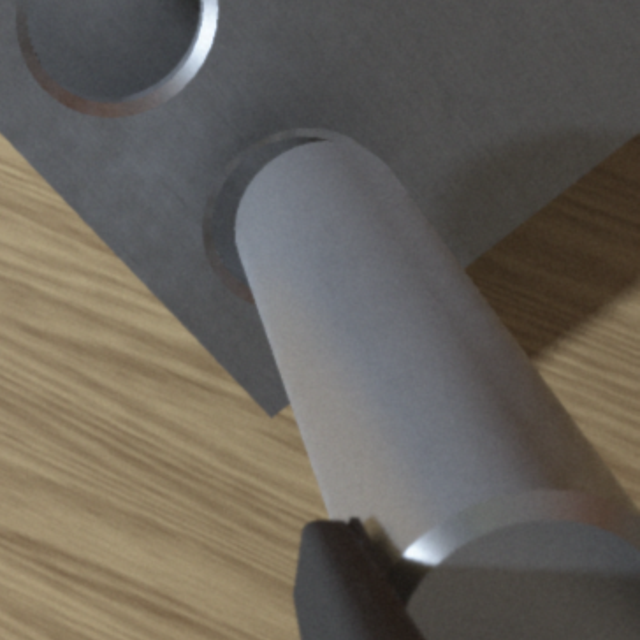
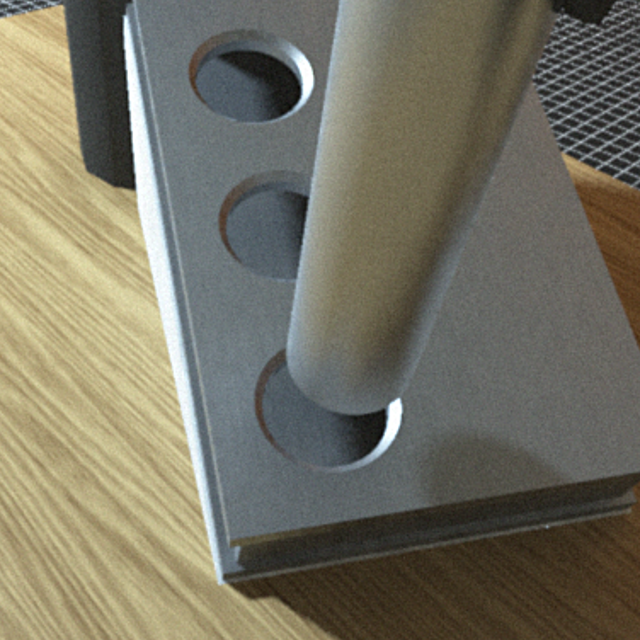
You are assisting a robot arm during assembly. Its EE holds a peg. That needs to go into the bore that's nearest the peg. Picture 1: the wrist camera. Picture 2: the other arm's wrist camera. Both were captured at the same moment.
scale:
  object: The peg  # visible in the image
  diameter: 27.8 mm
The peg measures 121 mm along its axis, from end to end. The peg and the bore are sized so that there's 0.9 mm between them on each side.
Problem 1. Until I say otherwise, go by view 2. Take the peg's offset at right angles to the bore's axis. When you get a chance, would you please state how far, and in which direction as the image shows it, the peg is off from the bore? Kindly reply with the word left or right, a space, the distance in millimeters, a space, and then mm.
right 1.4 mm
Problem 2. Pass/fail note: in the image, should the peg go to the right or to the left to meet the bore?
To the left
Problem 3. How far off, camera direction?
4.7 mm too far from the camera.
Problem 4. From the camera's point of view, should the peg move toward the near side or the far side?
Toward the near side.
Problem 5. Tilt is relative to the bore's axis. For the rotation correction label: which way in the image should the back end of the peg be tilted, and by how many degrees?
Right, 2°
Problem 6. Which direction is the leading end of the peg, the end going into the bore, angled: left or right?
right
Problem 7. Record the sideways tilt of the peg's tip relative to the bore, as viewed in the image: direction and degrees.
Right, 2°
